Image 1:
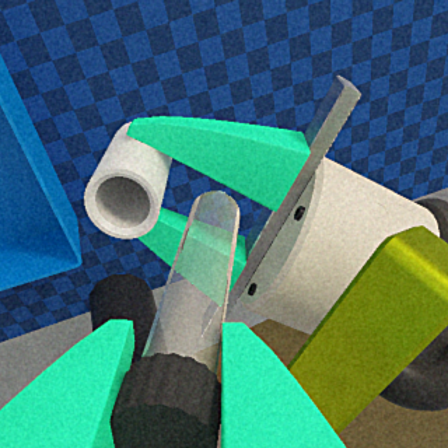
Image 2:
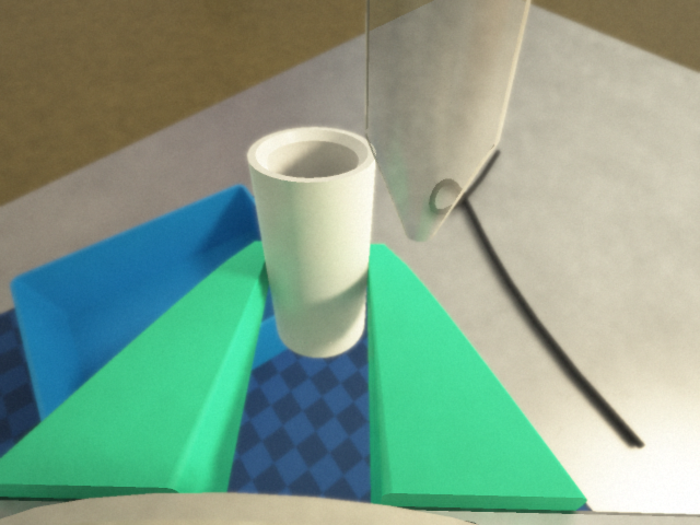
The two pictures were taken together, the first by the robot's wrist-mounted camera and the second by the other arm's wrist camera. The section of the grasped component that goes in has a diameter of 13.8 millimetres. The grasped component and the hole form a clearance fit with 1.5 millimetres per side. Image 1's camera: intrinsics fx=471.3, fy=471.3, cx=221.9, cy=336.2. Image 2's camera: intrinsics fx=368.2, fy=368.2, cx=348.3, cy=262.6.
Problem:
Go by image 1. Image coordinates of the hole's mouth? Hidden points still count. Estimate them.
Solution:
(122, 205)
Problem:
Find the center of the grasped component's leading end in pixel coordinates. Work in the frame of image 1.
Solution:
(219, 196)
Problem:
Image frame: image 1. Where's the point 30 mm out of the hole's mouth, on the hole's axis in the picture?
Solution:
(102, 255)
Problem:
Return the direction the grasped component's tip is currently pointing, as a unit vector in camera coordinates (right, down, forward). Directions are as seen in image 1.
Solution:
[0.09, -0.64, 0.76]
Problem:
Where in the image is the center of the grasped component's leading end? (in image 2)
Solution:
(419, 234)
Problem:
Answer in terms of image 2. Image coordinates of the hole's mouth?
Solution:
(312, 151)
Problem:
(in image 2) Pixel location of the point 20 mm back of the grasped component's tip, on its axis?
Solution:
(439, 50)
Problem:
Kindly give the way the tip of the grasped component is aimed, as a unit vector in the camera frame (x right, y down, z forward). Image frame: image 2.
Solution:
[0.02, 0.81, 0.59]
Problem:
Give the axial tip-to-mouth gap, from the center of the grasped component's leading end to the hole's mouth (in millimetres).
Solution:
1.0 mm
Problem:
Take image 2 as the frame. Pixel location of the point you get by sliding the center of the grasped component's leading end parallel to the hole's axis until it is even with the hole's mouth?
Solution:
(418, 240)
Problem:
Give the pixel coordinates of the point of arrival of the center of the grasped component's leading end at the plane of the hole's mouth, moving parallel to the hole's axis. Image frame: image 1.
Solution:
(219, 195)
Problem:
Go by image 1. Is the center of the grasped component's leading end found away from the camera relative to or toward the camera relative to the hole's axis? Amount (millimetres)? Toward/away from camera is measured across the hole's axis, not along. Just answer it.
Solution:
toward, 10.9 mm
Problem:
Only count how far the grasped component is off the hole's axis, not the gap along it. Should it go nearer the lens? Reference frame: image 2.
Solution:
No
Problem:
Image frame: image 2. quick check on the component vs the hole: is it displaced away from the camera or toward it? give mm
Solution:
toward the camera, 25.5 mm
